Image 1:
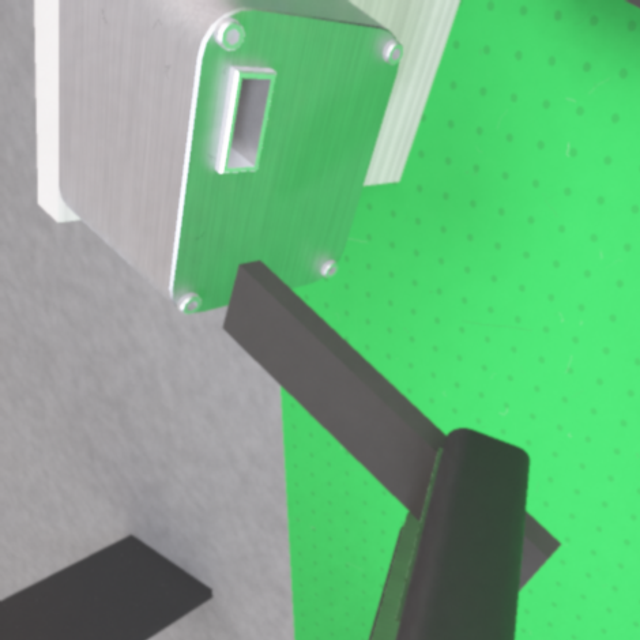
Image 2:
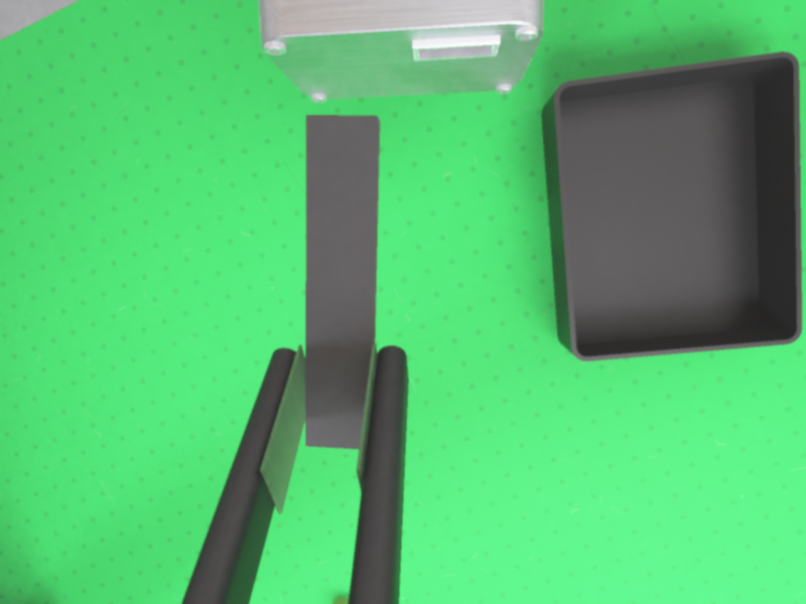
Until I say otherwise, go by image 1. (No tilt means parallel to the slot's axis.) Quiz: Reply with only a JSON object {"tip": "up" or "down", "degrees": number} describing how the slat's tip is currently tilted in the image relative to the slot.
{"tip": "up", "degrees": 2}

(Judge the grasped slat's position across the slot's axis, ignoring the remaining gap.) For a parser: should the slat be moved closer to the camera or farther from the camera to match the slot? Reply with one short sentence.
It should be moved closer to the camera.

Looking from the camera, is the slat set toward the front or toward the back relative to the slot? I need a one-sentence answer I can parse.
It is set toward the back.

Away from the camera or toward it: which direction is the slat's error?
Away from the camera.

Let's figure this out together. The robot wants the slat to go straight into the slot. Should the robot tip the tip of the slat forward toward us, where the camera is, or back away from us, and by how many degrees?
Back away from us, 2 degrees.

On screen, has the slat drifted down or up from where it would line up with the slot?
Down

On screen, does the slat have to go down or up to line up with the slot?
Up
